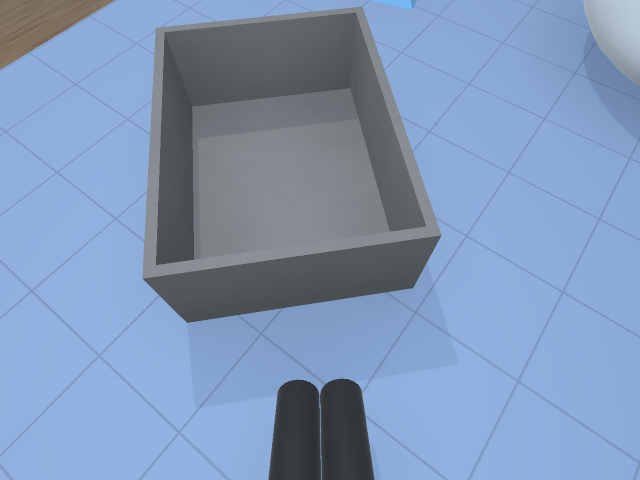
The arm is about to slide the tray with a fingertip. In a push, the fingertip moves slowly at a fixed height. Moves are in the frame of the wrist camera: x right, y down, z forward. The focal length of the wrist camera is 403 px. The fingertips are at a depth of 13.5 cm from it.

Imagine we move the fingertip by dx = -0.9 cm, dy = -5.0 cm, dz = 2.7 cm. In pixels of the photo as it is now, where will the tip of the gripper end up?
(296, 252)

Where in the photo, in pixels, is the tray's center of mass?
(281, 162)

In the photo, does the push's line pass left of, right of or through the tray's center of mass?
Through it

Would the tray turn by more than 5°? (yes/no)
no

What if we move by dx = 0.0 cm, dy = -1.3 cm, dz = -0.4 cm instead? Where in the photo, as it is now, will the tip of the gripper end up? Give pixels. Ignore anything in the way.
(319, 367)

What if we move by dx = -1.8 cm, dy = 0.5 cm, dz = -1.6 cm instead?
(257, 441)
